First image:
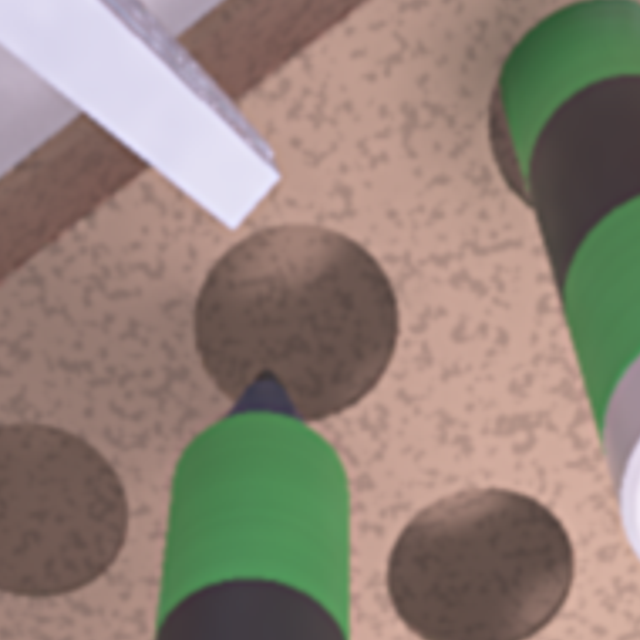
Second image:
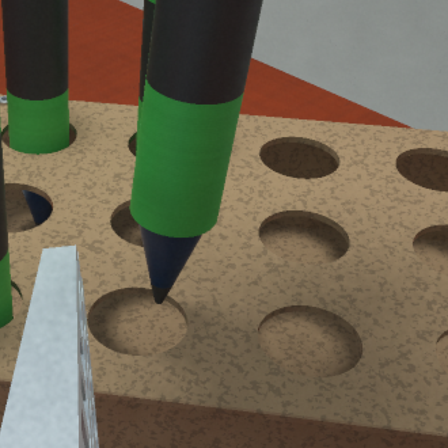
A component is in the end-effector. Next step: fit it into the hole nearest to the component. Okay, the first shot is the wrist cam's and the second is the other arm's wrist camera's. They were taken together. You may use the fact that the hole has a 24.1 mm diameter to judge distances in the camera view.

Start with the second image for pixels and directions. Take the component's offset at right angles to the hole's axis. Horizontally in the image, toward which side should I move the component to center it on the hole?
The left.
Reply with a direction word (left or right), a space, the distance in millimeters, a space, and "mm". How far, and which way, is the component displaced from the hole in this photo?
right 4.7 mm
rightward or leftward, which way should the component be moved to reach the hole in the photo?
leftward
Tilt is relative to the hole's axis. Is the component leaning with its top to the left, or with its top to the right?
Top to the right
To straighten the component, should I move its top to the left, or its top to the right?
Top to the left
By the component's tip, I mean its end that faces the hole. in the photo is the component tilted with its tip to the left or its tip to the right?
left
